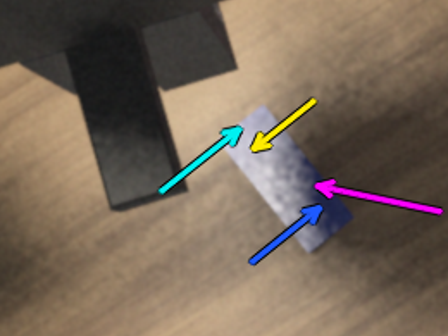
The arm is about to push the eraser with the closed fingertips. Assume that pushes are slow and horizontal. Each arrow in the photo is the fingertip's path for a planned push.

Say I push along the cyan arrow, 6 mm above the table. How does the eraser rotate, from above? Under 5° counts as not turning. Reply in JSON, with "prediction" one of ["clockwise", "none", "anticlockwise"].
{"prediction": "clockwise"}
